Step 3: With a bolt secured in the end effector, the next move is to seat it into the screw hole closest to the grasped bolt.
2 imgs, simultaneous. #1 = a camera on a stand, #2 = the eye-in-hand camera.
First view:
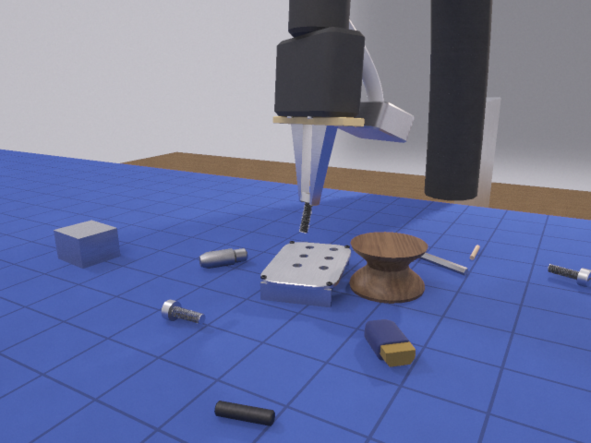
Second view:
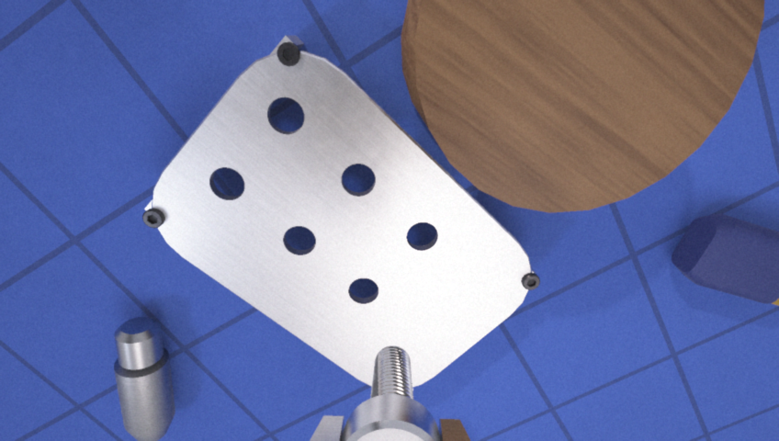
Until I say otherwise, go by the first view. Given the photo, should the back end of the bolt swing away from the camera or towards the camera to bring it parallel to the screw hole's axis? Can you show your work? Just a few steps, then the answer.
If it were straight, the bolt would be seen about 72° from end-on
It's seen about 82° from end-on
Its back end leans 82 - 72 = 10° away from the camera, so its tip points towards the camera
Answer: Towards
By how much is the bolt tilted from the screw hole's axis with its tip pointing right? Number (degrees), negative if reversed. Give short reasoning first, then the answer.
Tip at (303, 232)
20 mm back along its center line: (307, 208)
If it were straight, that would be at (303, 209)
The difference has a component of 4.6 px right
At about 1.2 px/mm, that's 4.6 / 1.2 = 3.8 mm
Its back end leans asin(3.8 / 20) = 11° that way, so its tip points left
Answer: -11
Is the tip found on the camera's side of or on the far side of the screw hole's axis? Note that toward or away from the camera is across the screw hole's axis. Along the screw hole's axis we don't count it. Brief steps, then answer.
The first view: tip at (303, 232), screw hole at (297, 265)
The second view: tip at (392, 361), screw hole at (363, 291)
Let g be the gap along the axis, d the offset away from the first view's camera, and s the offset to the right in the first view
s ≈ 5.4 mm
In the first view it looks 28.0 mm out along the axis: 0.93 g + 0.38 d = 28.0
In the second view it looks 6.6 mm across the axis (right is positive): -0.89 d + 0.46 s = 6.6
Solving: g = 32.0 mm, d = -4.6 mm
Answer: Camera's side
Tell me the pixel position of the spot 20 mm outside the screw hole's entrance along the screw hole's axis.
(297, 243)
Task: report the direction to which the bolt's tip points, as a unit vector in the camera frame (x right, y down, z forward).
[-0.19, 0.98, 0.12]
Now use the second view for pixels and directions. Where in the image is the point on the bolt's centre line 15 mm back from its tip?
(392, 400)
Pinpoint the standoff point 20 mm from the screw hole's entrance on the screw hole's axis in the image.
(362, 335)
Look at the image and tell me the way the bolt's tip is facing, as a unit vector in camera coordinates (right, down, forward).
[0.02, -0.15, 0.99]
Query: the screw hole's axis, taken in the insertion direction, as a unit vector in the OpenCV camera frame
[-0.04, -0.40, 0.92]
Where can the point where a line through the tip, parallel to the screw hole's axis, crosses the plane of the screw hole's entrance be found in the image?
(387, 283)
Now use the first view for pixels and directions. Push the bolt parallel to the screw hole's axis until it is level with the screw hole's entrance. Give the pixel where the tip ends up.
(303, 267)
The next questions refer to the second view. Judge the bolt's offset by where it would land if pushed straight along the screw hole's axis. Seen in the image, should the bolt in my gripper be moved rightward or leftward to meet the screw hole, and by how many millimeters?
Leftward, 6.7 mm
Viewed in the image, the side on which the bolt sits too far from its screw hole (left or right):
Right
